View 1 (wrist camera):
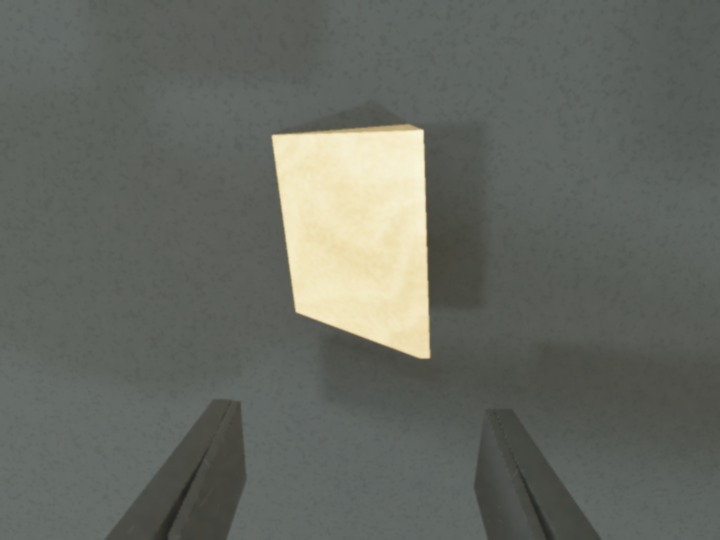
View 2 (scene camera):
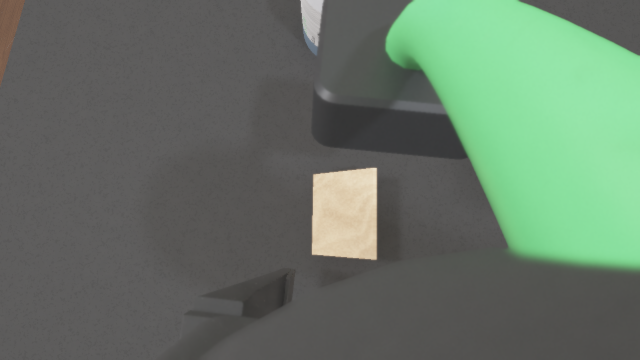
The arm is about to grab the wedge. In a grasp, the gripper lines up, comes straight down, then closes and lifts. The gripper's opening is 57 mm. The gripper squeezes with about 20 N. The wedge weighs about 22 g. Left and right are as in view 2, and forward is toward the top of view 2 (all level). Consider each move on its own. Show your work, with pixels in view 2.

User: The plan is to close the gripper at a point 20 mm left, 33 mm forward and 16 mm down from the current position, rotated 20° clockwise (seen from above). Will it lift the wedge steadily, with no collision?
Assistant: Open fingertips: (267, 214) and (353, 257)
Their height above the table: 24 mm
Way in: a finger hits the wedge at (372, 244).
Answer: No.

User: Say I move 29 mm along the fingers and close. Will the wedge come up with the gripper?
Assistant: Open fingertips: (296, 283) and (388, 294)
Their height above the table: 10 mm
Way in: clear.
Between the pads: nothing. They close 7 mm to the side of it.
Answer: No
